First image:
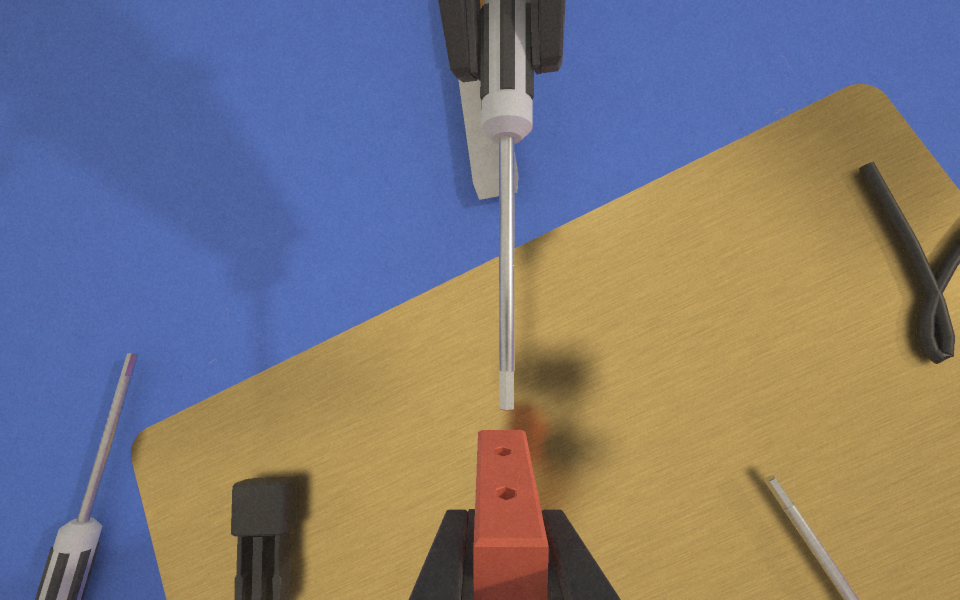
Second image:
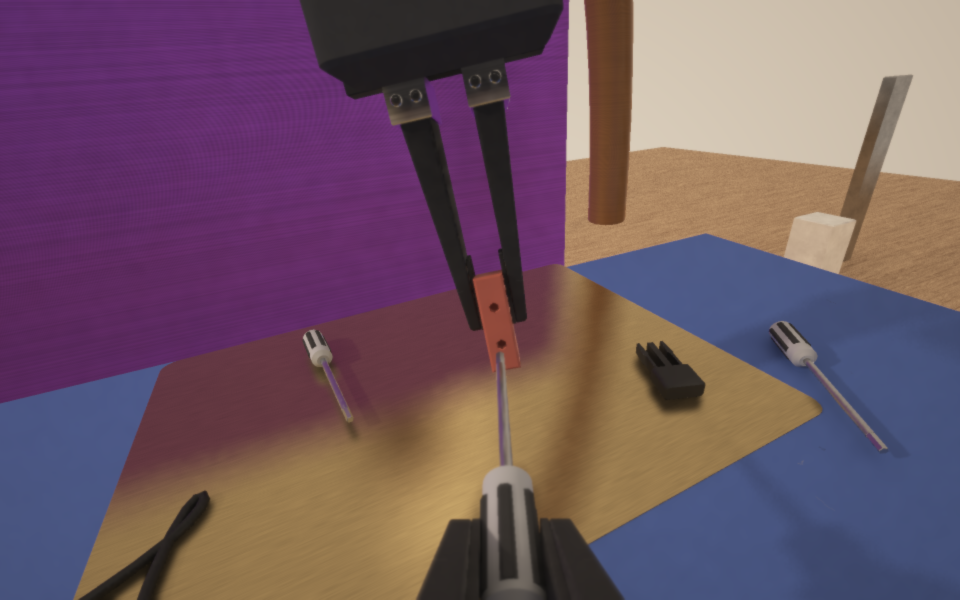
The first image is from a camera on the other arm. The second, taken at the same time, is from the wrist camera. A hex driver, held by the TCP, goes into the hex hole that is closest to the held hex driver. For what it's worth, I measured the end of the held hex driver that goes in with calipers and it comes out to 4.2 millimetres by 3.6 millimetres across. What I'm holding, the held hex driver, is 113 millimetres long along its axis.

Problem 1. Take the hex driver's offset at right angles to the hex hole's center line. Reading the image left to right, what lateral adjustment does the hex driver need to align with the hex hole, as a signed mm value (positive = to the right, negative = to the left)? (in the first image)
-1 mm

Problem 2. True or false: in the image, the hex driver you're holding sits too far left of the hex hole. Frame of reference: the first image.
False

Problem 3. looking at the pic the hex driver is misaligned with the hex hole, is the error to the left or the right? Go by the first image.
to the right

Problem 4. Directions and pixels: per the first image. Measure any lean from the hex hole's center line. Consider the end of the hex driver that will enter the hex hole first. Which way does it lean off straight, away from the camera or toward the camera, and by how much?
Toward the camera, 13°

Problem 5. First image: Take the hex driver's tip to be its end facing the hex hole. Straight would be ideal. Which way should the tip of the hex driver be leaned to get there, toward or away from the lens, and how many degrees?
Away from the lens, 13°

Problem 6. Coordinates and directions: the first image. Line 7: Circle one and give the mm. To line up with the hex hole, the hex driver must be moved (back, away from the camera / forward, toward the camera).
Forward, toward the camera, 2 mm
